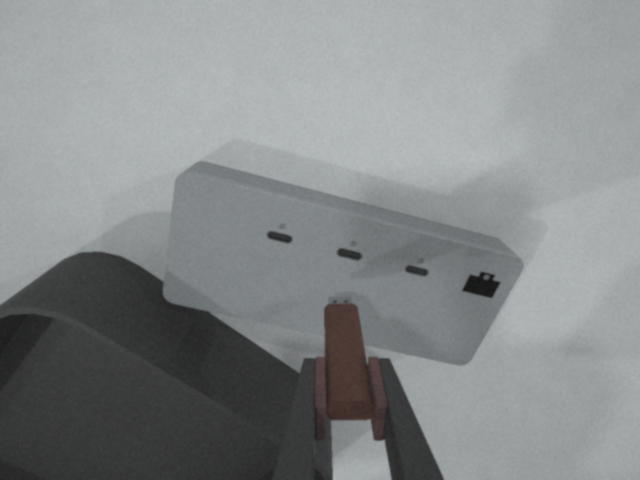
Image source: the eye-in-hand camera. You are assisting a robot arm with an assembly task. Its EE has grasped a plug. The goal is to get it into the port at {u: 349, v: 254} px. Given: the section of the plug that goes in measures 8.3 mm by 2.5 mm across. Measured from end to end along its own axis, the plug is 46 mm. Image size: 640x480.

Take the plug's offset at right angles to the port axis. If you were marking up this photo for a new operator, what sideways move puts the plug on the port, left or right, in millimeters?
Right, 5 mm
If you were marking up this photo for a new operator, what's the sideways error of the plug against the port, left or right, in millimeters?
Left, 5 mm
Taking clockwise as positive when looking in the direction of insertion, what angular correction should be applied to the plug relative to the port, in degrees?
15°
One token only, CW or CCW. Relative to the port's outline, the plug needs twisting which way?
CW
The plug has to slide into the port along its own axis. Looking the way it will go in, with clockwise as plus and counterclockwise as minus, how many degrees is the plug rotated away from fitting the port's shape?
-15°
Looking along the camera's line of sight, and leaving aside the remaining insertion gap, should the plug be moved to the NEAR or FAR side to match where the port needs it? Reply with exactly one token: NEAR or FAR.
NEAR
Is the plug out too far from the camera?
Yes
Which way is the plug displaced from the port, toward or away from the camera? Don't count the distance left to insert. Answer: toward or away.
away
